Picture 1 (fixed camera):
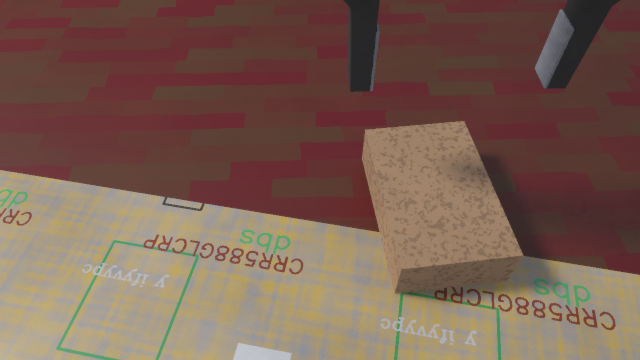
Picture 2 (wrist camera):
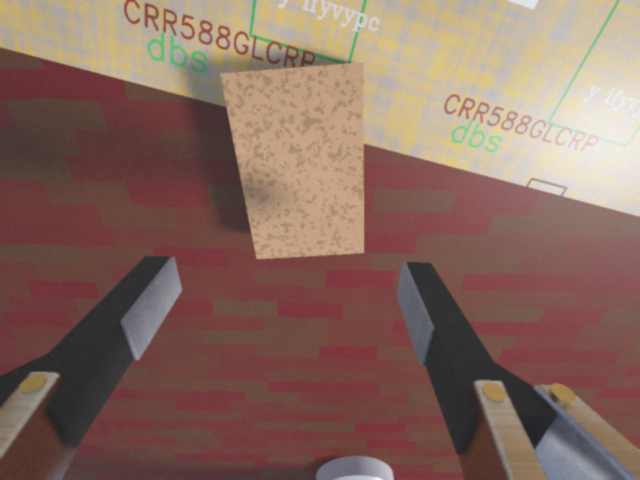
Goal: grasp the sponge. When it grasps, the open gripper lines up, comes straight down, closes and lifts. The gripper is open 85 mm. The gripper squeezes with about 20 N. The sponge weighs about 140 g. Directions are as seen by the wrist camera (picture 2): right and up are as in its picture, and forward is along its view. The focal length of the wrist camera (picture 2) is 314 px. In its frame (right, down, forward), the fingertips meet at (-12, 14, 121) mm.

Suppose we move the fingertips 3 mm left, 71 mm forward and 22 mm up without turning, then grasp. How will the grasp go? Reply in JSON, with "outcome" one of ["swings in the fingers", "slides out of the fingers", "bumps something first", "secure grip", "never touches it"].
{"outcome": "secure grip"}

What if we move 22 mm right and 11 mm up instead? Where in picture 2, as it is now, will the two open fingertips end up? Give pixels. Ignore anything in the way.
(235, 244) and (455, 249)

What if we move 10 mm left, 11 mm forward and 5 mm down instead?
(165, 281) and (368, 286)

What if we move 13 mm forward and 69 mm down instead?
(192, 433) and (391, 436)

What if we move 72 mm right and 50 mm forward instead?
(352, 263) and (508, 267)

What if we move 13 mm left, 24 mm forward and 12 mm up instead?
(173, 241) and (358, 245)

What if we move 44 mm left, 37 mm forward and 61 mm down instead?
(124, 387) and (294, 391)

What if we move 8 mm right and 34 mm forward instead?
(226, 266) and (398, 270)

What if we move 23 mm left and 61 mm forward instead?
(186, 262) and (333, 265)
